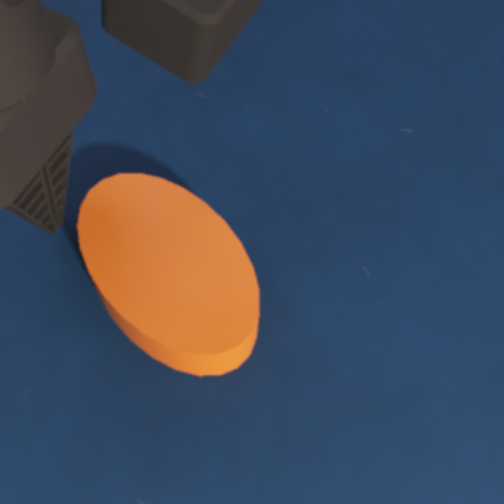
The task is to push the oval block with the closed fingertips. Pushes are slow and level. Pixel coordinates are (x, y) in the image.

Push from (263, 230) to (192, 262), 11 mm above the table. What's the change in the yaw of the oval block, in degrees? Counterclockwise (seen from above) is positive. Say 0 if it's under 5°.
0
